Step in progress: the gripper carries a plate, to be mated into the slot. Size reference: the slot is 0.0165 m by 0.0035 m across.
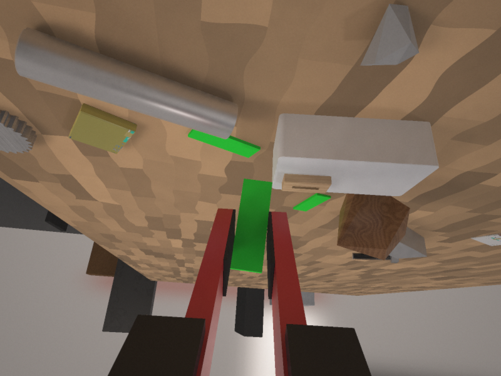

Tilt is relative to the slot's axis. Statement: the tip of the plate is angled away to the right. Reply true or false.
true

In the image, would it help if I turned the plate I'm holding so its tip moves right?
No

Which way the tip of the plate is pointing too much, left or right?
It points too much to the right.

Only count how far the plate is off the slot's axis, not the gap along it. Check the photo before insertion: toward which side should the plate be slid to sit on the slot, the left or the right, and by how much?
The right, 27.0 mm

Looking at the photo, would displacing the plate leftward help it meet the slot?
No

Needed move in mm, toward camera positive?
-25.6 mm
